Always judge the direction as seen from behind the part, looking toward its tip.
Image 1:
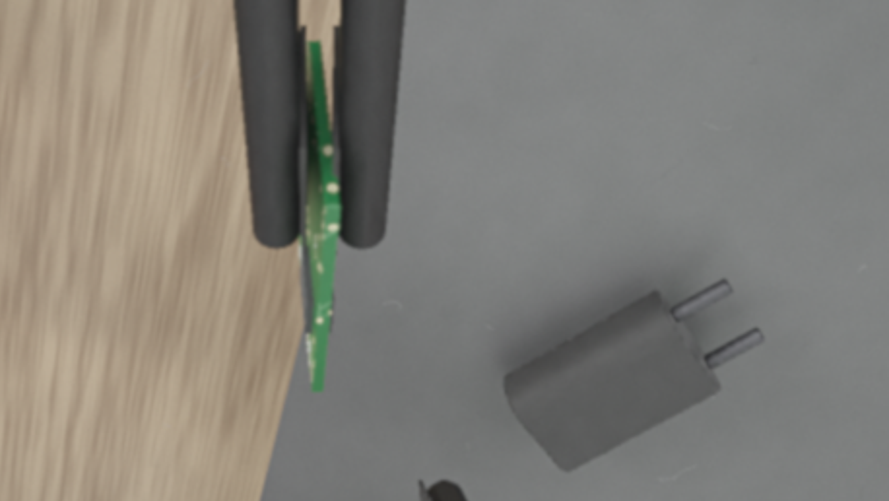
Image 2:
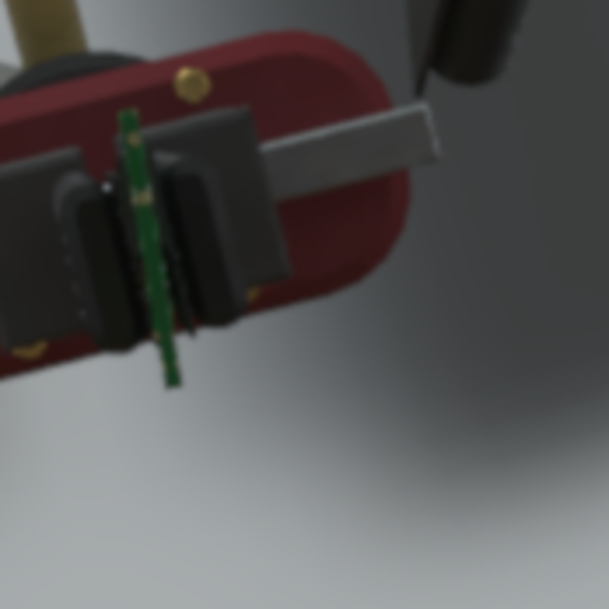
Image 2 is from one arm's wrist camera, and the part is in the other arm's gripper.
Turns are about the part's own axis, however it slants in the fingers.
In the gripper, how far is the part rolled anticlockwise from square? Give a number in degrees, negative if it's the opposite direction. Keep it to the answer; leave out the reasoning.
4.9
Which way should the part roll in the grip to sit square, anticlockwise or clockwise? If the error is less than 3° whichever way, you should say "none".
clockwise
